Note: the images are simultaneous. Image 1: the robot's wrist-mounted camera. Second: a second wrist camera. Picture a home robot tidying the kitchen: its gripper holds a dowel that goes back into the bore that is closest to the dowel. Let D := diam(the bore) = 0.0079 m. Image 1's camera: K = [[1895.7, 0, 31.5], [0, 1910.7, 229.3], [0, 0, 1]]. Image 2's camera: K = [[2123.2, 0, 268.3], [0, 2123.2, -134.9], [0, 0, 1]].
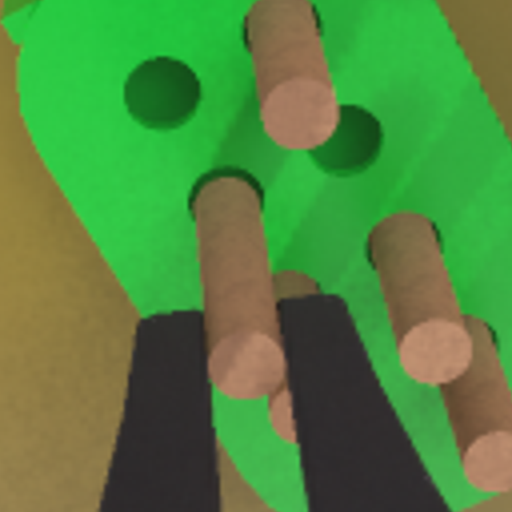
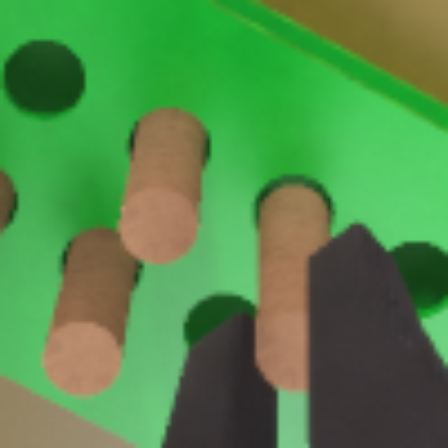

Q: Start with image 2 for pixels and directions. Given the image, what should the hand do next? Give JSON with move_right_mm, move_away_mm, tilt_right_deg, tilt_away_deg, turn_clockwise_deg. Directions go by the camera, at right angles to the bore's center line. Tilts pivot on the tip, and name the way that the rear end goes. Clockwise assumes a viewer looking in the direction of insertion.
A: {"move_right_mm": 0.0, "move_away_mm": 0.0, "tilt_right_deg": 1, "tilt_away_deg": 0, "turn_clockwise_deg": 0}
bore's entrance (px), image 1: (226, 201)
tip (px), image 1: (227, 207)
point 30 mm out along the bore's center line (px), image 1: (241, 338)
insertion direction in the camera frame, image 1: [0.05, -0.42, 0.91]
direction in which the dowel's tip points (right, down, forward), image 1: [0.04, -0.42, 0.90]
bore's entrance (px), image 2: (293, 214)
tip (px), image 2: (293, 219)
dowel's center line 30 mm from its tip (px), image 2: (297, 337)
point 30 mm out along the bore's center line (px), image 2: (300, 331)
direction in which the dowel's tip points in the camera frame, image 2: [0.00, -0.16, 0.99]
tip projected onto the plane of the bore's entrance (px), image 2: (293, 214)
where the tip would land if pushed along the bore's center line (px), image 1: (226, 201)
